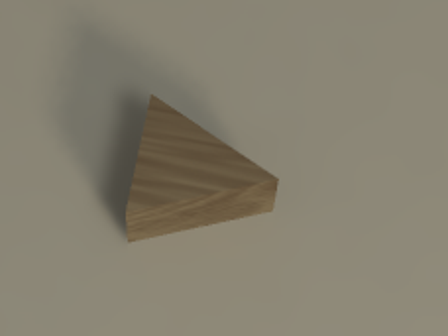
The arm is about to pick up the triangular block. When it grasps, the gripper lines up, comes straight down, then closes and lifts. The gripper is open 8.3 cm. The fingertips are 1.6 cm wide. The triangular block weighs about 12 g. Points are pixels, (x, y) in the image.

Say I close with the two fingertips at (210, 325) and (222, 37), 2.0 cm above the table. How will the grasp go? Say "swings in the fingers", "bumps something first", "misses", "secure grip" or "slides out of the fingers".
secure grip
